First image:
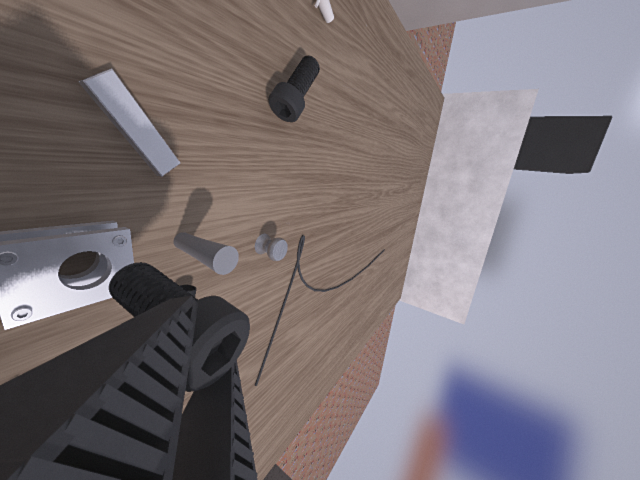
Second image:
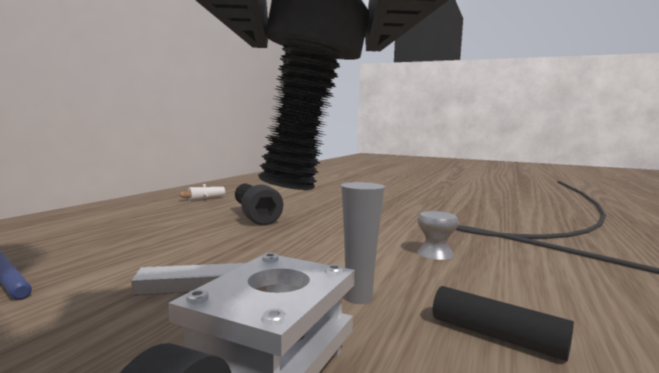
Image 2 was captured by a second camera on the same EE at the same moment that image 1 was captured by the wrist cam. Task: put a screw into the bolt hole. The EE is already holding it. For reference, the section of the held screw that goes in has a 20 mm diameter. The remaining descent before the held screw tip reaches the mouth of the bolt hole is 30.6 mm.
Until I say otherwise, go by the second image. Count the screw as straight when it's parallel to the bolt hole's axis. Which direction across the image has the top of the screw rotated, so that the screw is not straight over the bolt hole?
Right

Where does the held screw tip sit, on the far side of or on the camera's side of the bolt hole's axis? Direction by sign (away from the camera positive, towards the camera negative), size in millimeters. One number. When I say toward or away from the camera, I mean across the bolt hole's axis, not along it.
8.6

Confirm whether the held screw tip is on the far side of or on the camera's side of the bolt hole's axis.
Far side
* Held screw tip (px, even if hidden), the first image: [133, 280]
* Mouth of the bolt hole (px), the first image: [86, 270]
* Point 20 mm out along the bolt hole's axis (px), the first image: [101, 283]
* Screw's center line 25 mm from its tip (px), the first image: [165, 306]
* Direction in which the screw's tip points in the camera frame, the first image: [-0.84, -0.38, 0.39]
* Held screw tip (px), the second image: [286, 183]
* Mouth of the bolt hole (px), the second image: [279, 279]
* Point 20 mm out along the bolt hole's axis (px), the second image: [279, 220]
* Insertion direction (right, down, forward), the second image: [-0.02, 0.99, 0.16]
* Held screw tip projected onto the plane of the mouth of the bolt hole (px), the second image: [285, 270]
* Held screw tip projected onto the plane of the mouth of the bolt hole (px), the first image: [107, 261]

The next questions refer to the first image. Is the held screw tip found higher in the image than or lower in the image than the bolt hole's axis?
Higher

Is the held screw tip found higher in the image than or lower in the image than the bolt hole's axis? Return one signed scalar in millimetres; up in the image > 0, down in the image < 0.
0.9
